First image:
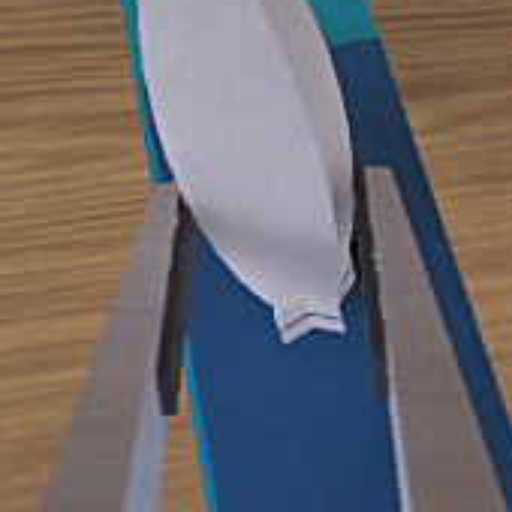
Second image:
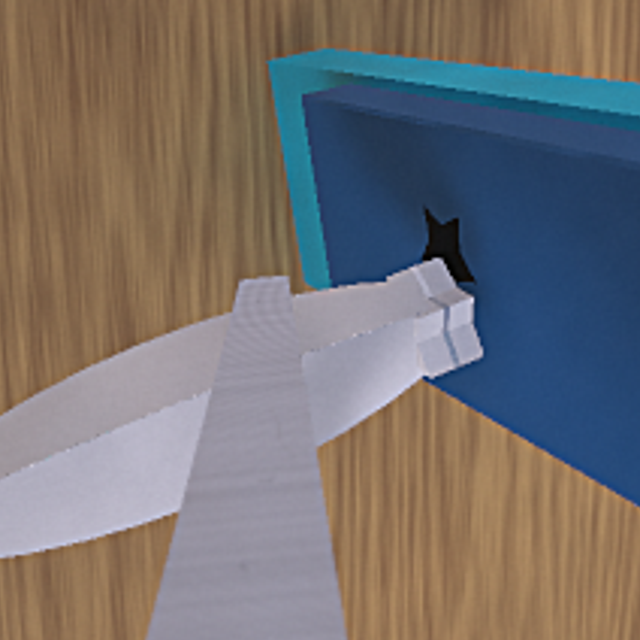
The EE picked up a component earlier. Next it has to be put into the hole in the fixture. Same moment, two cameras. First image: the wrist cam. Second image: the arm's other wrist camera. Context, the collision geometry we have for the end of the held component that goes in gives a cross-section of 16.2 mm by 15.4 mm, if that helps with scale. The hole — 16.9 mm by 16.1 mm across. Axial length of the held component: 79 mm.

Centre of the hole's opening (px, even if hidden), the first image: (331, 261)
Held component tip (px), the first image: (310, 303)
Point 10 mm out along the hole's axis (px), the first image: (330, 231)
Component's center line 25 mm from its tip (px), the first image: (283, 216)
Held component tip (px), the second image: (457, 309)
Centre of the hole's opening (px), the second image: (445, 254)
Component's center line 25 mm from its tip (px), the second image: (307, 370)
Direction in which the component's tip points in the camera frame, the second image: [0.90, -0.35, 0.26]
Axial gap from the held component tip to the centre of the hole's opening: 4 mm
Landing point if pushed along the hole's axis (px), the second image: (480, 302)
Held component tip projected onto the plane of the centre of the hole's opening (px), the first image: (311, 315)

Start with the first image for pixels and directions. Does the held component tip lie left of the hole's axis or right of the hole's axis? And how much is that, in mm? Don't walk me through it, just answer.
4 mm left

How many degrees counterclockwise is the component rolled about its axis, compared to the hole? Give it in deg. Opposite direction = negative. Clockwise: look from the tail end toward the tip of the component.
-23

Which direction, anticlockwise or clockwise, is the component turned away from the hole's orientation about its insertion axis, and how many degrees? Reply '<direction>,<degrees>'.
clockwise,23

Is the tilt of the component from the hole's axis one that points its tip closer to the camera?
Yes

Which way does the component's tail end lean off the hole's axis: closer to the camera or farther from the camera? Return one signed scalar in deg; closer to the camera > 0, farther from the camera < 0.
-4

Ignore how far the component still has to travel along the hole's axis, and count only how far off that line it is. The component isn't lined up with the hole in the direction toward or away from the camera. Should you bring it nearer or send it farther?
Farther

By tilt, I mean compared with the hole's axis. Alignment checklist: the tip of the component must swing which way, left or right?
left

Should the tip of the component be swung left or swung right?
It should be swung left.

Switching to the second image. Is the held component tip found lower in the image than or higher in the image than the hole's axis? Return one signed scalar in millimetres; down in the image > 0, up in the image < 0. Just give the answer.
9
